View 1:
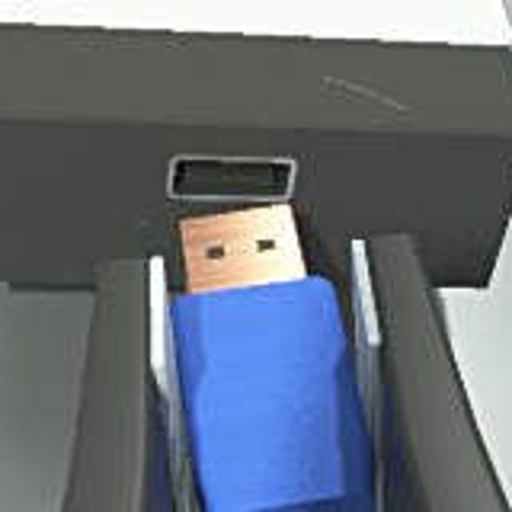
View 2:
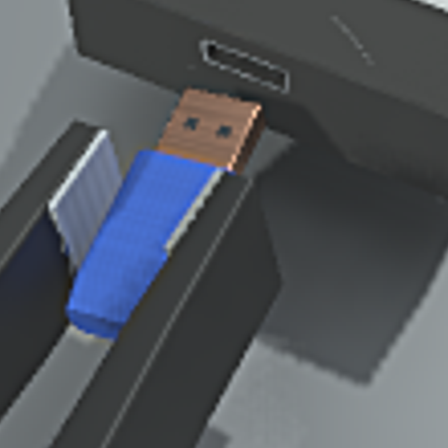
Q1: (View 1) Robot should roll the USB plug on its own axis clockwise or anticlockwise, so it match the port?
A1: clockwise
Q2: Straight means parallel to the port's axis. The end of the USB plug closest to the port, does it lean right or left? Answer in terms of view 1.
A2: It leans left.
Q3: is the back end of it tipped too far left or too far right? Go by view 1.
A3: right
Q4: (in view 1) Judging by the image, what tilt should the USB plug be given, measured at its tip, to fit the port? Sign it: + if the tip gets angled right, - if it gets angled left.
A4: 3°
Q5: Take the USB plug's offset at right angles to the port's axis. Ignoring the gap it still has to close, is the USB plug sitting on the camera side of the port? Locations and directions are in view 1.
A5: No
